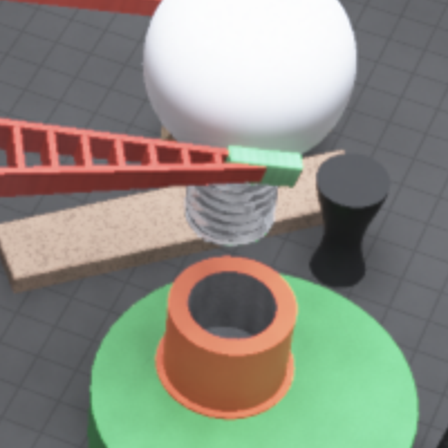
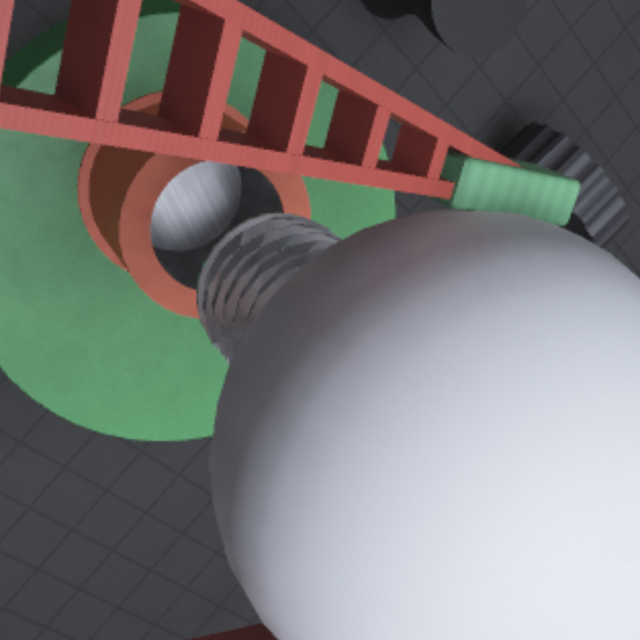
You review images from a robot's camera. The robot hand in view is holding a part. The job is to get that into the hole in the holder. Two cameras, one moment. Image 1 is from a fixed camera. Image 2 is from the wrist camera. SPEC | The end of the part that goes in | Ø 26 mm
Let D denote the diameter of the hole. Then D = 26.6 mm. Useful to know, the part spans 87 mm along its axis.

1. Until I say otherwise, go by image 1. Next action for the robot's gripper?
Move the part 4.3 mm to the right. Then guide it straight in.
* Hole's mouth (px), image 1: (232, 304)
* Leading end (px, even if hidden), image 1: (228, 216)
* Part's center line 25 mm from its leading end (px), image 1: (237, 153)
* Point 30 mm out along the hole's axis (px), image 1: (241, 236)
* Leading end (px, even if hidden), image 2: (271, 287)
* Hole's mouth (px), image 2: (219, 227)
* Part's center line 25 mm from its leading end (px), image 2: (337, 346)
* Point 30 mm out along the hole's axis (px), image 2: (275, 280)
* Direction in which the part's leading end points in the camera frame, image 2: [-0.50, -0.38, 0.78]
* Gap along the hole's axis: 38.0 mm
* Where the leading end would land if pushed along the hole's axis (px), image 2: (200, 218)
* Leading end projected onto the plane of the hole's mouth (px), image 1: (218, 303)
